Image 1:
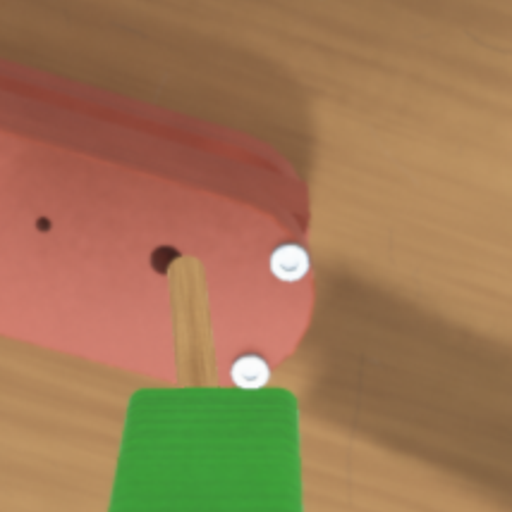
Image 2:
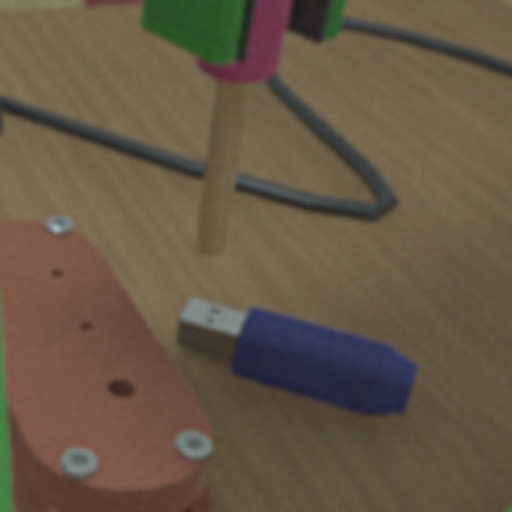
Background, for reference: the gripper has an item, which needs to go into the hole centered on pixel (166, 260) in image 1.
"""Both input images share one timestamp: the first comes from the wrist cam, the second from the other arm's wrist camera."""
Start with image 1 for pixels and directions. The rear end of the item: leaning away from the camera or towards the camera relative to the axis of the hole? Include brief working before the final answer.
If it were straight, the item would be seen about 24° from end-on
It's seen about 32° from end-on
Its rear end leans 32 - 24 = 8° away from the camera, so its tip points towards the camera
Answer: away
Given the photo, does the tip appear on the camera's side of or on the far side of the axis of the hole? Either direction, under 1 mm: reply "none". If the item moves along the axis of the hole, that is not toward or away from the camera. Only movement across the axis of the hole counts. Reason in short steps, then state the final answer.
Image 1: tip at [186, 271], hole at [166, 260]
Image 2: tip at [209, 247], hole at [121, 388]
Let g be the gap along the axis, d the offset away from image 1's camera, and s the offset to the right in image 1
s ≈ 2.6 mm
In image 1 it looks 0.9 mm out along the axis: 0.4 g + 0.92 d - 0.02 s = 0.9
In image 2 it looks 21.1 mm out along the axis: 0.79 g - 0.34 d - 0.52 s = 21.1
Solving: g = 24.3 mm, d = -9.5 mm
Answer: camera's side
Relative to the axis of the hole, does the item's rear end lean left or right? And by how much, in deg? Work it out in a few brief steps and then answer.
Tip at [186, 271]
10 mm back along its center line: [191, 322]
If it were straight, that would be at [181, 310]
The difference has a component of 12.1 px right
At about 9.8 px/mm, that's 12.1 / 9.8 = 1.2 mm
Its rear end leans asin(1.2 / 10) = 7° that way, so its tip points left
Answer: 7 degrees right
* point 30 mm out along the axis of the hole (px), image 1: [147, 369]
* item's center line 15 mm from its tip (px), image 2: [222, 160]
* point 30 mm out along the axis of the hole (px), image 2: [144, 214]
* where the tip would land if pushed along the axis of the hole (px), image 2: [185, 384]
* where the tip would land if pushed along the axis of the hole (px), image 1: [196, 194]
